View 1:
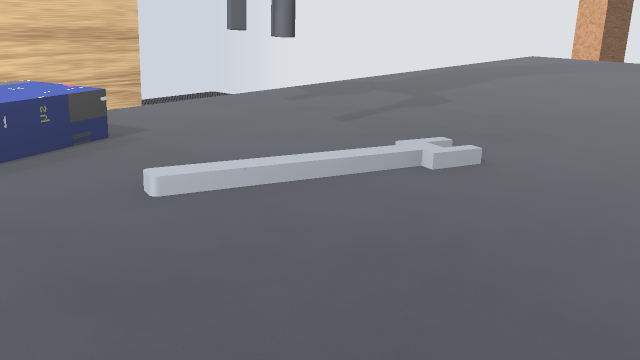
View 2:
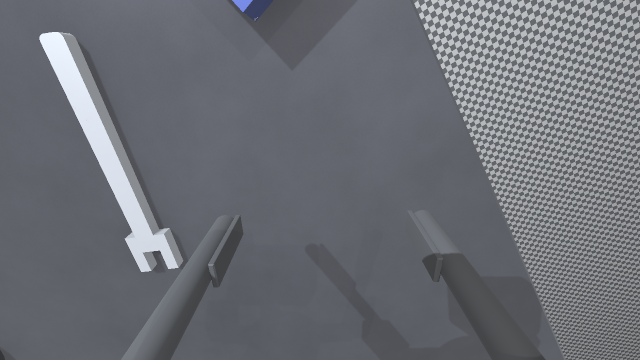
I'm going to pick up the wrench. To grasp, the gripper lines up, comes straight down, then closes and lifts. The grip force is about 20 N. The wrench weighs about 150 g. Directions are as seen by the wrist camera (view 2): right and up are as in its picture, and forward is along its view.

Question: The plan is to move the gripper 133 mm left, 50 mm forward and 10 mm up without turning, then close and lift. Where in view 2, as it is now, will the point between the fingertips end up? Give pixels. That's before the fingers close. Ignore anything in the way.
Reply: (127, 195)

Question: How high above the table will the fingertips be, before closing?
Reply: 5 mm

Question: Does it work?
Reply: Yes.

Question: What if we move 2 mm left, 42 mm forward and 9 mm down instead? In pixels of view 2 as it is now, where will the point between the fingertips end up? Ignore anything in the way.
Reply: (319, 225)

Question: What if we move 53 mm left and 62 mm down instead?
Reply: (216, 347)

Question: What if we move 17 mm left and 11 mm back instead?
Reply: (286, 226)
